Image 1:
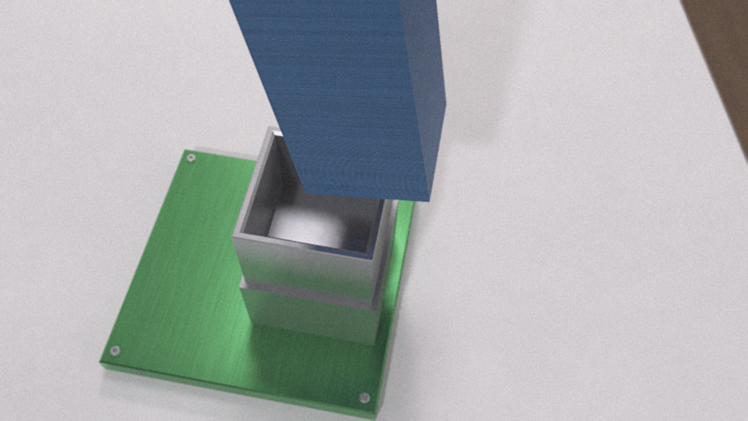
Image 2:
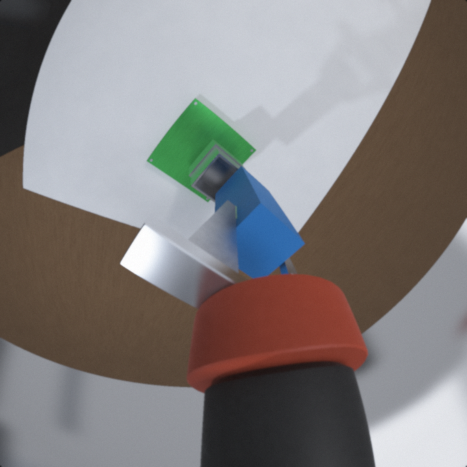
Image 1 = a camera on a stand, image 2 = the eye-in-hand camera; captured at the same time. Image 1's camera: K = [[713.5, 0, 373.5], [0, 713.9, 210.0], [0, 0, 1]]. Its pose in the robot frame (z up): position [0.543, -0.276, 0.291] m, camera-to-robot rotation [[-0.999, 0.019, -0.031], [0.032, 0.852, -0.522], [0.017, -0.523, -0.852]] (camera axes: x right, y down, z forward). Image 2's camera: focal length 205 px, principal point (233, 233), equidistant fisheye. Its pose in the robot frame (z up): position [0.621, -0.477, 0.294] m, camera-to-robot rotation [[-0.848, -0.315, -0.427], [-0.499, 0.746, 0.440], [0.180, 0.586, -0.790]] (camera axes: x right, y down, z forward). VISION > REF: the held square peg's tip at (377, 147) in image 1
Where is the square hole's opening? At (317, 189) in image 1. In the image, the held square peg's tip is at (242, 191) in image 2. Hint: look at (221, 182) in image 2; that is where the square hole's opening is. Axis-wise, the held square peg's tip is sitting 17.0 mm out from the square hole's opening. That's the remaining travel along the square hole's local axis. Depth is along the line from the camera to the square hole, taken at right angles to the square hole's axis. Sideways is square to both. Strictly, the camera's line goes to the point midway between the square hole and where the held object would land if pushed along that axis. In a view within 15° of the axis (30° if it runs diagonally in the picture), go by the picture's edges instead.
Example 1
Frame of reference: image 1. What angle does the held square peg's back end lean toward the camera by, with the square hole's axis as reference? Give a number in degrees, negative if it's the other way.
-3
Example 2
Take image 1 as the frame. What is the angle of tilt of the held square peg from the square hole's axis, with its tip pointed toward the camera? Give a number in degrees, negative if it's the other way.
3
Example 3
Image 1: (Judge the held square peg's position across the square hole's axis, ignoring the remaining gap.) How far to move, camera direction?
5 mm toward the camera.
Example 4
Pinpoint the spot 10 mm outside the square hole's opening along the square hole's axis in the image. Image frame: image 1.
(316, 173)
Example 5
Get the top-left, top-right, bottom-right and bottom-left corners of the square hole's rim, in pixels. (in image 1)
(274, 133), (387, 151), (365, 251), (242, 230)
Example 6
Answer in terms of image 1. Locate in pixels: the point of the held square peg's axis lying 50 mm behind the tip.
(352, 35)
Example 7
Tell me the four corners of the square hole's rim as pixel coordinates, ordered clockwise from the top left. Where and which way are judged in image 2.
(219, 156), (247, 179), (222, 205), (194, 185)
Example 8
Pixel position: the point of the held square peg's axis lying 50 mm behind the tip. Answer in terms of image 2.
(248, 209)
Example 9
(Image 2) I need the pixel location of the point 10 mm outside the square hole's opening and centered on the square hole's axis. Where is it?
(222, 185)
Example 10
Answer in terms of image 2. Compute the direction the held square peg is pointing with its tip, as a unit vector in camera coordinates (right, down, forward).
[-0.06, -0.49, 0.87]
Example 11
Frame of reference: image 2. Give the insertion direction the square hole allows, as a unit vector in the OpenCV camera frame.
[-0.18, -0.59, 0.79]
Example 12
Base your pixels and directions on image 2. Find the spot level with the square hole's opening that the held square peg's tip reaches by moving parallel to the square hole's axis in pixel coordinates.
(239, 185)
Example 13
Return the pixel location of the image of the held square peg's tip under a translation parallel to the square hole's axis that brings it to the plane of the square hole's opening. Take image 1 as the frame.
(376, 176)
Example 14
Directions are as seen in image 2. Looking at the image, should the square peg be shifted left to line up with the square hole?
Yes
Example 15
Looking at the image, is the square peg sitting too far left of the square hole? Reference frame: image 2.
No
